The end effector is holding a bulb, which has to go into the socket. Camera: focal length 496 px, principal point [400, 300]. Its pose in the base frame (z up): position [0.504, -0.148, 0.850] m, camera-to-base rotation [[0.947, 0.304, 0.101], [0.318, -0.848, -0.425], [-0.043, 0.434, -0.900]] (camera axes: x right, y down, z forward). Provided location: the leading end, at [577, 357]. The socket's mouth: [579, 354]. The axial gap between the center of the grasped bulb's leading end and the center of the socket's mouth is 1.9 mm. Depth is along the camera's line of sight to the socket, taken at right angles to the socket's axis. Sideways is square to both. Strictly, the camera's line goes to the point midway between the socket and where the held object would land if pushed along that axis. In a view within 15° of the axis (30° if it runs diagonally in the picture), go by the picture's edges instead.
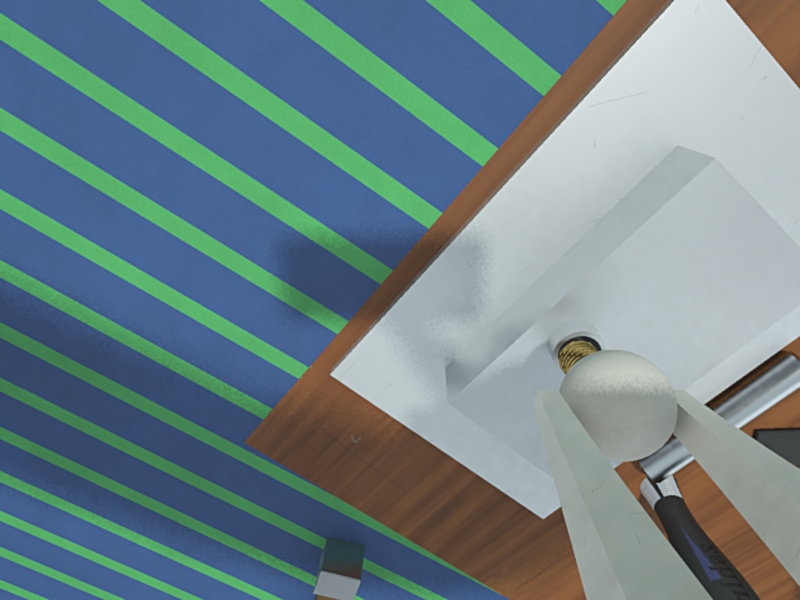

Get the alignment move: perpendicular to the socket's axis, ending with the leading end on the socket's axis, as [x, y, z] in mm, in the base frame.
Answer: [1.1, 0.4, 0.0]
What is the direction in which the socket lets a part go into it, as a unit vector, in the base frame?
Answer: [0.00, 0.00, -1.00]
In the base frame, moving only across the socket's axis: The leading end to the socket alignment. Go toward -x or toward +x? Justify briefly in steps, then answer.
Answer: Move to the right ≈ 1.0 mm, along [0.65, 0.76, 0.00]
Move further from the camera ≈ 0.6 mm, along [0.76, -0.65, 0.00]
x: 1.0 × 0.65 + 0.6 × 0.76 = 1.1 mm
Final answer: +x
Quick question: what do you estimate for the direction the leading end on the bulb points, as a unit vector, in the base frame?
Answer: [0.00, -0.14, -0.99]
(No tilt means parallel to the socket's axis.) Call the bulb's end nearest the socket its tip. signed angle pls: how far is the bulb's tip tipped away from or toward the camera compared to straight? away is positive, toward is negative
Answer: +6°
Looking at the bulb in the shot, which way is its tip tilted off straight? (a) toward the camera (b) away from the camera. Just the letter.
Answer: b
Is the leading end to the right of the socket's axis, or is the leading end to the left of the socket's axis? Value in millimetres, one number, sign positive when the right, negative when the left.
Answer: -1.0
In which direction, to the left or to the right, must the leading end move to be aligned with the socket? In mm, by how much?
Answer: 1.0 mm right
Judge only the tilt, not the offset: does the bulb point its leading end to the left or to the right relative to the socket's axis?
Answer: Left
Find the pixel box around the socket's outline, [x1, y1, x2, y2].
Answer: [558, 336, 601, 372]
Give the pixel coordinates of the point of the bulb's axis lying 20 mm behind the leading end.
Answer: [603, 389]
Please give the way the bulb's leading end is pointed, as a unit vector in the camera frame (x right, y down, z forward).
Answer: [0.00, -0.31, 0.95]
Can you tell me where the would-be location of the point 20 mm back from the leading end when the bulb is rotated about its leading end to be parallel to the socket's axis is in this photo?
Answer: [598, 398]
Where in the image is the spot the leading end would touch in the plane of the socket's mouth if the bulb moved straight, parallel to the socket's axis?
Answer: [575, 354]
